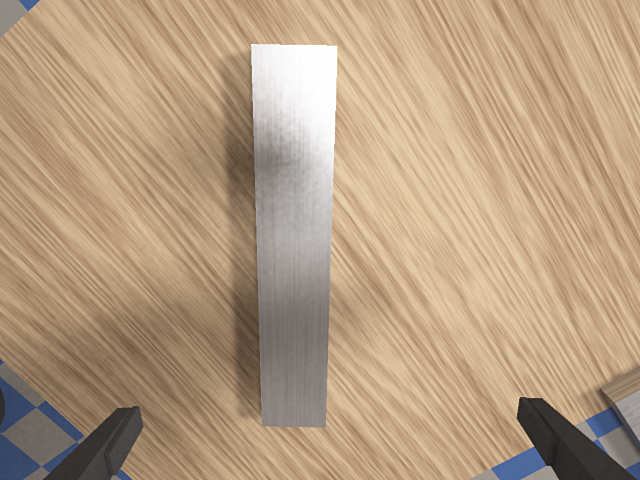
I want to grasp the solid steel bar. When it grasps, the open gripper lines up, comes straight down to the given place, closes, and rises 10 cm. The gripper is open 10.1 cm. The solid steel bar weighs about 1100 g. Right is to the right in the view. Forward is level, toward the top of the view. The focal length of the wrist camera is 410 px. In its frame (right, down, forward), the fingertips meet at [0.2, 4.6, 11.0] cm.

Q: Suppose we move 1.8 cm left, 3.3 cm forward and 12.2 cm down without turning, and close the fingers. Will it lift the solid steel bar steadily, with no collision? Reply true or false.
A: false
